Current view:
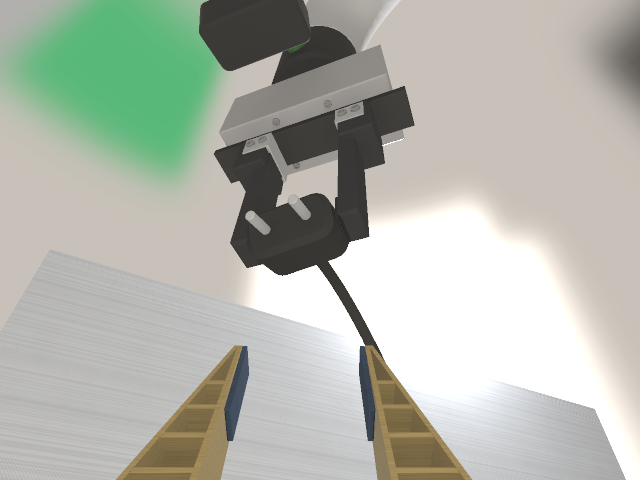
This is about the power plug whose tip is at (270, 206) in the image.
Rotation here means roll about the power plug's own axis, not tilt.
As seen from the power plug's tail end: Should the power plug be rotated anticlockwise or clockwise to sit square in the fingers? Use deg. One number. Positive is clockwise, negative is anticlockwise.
-5
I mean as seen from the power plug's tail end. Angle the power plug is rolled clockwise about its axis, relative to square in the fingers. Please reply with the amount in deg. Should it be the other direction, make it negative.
+5
